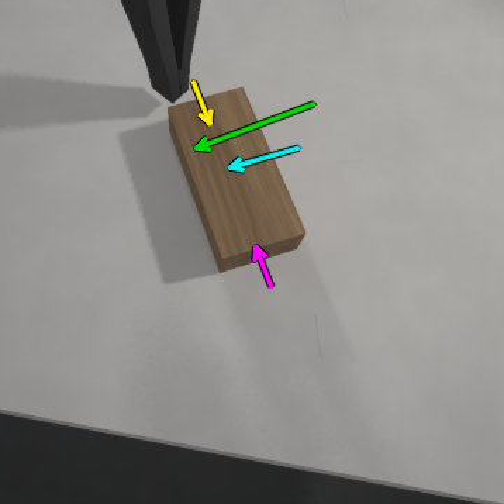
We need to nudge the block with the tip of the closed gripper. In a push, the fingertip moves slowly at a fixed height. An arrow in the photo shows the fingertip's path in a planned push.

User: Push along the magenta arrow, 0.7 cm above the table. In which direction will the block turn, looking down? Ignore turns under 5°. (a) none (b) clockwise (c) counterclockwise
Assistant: a
